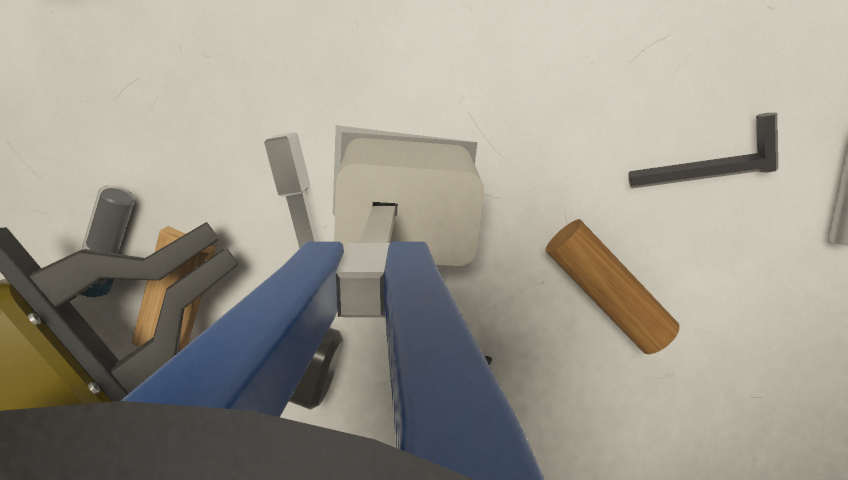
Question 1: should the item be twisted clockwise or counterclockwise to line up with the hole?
clockwise
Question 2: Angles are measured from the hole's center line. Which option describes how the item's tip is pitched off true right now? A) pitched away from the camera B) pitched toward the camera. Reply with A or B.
A
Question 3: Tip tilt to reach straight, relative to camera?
5° toward the camera.
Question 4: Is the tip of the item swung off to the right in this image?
Yes.
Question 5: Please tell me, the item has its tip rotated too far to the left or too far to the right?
Too far to the right.
